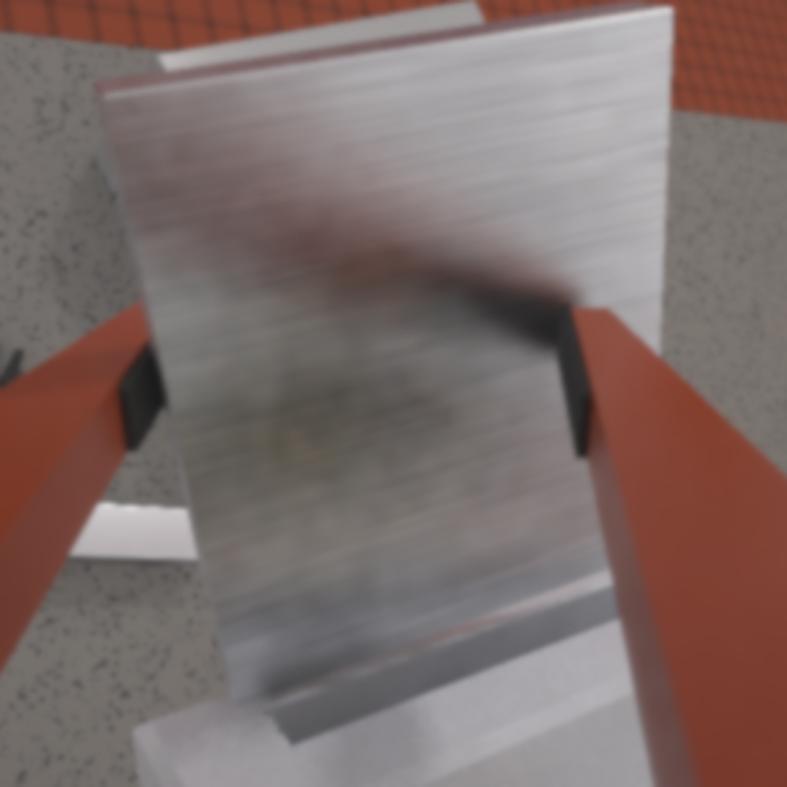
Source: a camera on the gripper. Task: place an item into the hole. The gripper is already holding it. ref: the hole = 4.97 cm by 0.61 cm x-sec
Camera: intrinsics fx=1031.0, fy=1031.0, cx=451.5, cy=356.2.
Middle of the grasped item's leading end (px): (449, 610)
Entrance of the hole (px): (486, 646)
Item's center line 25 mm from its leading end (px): (433, 415)
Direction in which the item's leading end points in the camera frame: [0.06, 0.88, 0.47]
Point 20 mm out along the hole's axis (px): (490, 483)
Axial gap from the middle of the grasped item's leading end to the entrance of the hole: 4.7 mm
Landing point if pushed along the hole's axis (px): (449, 646)
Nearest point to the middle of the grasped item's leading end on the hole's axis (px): (487, 609)

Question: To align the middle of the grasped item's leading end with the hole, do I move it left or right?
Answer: Right

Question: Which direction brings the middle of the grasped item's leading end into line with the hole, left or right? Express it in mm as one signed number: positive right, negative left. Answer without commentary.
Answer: 4.2

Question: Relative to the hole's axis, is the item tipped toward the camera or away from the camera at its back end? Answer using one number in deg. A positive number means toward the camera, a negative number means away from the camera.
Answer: 9

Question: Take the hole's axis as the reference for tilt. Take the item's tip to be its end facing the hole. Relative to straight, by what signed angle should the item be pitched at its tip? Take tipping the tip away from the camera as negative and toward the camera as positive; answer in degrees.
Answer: +9°

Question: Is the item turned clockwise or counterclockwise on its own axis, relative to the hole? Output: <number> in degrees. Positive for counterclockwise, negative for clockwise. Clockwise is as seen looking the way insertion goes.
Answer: -7

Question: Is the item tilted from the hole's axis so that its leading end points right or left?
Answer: Right

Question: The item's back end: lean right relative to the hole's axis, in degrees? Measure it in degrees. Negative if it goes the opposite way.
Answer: -4

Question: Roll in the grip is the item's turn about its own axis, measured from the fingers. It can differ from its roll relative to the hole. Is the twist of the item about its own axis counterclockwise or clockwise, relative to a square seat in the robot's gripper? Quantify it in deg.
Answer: Counterclockwise, 26°
